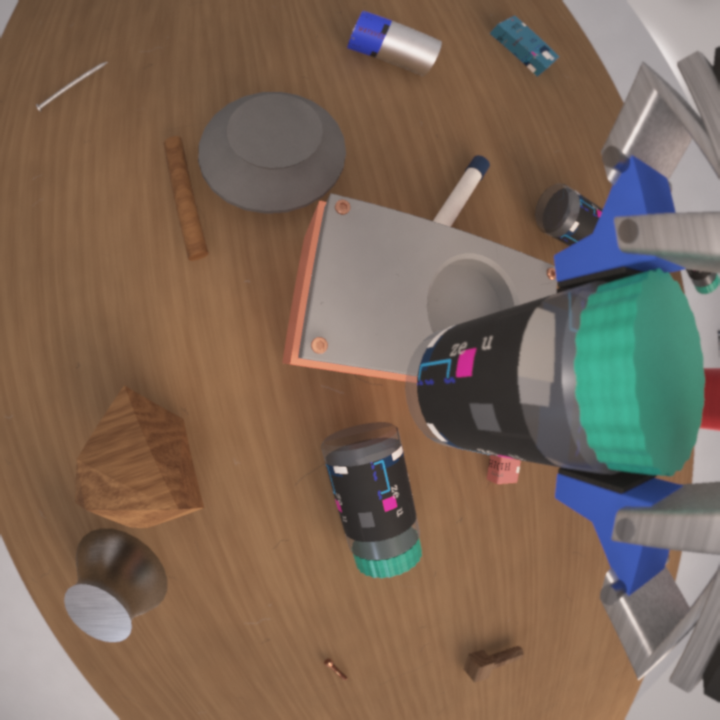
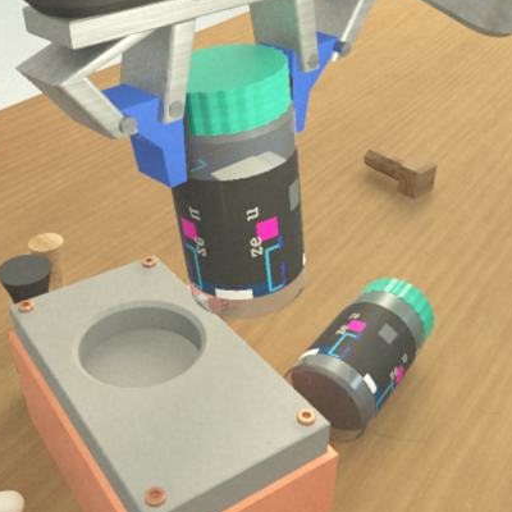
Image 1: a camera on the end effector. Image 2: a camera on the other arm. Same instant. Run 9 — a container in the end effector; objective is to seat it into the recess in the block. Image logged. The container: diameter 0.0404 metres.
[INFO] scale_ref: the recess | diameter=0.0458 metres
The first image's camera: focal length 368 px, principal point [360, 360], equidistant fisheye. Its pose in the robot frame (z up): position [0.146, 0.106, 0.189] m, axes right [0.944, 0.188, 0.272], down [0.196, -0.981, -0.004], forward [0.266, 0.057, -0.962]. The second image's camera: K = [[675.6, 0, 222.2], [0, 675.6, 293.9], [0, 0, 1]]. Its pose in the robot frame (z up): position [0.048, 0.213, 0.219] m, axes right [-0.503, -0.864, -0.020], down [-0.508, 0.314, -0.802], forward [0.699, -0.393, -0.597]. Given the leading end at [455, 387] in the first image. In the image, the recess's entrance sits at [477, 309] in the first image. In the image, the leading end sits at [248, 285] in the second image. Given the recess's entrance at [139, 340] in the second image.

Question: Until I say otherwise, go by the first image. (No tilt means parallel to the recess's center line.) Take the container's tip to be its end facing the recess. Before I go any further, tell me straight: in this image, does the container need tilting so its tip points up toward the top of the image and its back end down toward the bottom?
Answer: Yes

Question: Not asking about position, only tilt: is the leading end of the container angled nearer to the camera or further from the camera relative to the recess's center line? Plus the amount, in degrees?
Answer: Nearer, 4 degrees

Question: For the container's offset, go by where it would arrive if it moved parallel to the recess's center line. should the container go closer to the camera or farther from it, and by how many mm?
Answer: farther from the camera, 28.2 mm

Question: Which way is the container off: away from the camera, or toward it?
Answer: toward

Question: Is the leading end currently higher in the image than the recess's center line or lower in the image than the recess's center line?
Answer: Lower

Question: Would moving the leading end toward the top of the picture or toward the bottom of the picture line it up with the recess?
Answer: Up
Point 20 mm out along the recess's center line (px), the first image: [506, 302]
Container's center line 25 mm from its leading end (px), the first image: [503, 384]
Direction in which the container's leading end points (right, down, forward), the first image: [-0.33, 0.09, 0.94]
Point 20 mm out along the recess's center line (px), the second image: [134, 297]
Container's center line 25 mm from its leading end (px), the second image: [240, 225]
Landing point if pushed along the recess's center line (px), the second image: [248, 336]
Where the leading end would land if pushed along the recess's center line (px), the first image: [425, 383]

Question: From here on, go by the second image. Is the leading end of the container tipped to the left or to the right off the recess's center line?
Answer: Right

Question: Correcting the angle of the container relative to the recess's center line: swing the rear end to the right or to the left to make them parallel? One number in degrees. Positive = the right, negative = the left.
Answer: 6
